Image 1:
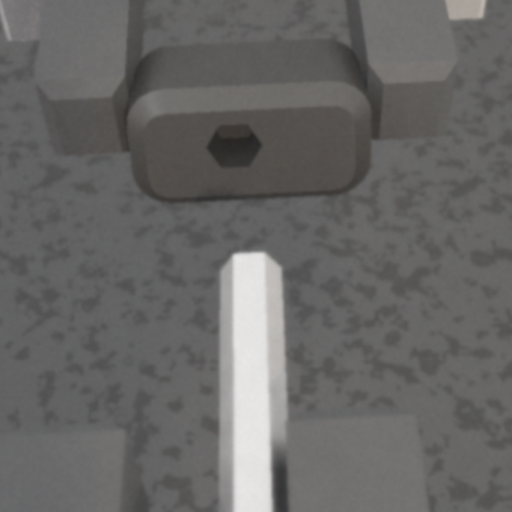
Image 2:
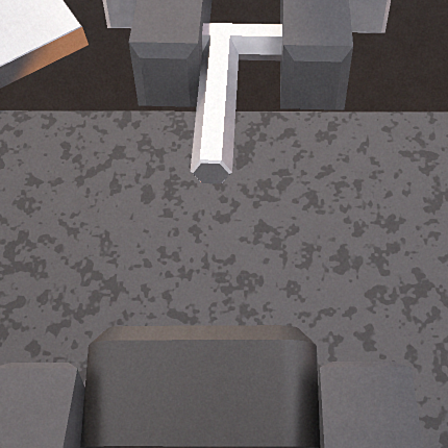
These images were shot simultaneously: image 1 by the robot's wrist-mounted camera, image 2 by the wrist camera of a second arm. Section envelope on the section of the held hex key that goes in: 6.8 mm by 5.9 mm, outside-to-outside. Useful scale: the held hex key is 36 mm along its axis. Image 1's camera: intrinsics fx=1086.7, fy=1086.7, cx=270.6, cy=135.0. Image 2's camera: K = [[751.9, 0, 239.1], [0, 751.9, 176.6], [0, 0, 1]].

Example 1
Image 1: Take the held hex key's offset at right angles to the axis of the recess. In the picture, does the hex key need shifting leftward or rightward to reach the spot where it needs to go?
It needs shifting leftward.
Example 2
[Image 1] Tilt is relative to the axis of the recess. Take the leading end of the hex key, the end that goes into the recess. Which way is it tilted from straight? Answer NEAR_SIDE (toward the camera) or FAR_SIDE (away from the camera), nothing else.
NEAR_SIDE
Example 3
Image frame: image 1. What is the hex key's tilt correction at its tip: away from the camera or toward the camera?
The tip needs 18° away from the camera.
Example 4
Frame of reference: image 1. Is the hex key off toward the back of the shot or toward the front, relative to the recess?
Toward the back
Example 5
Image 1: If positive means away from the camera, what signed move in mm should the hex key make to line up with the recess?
-0.9 mm
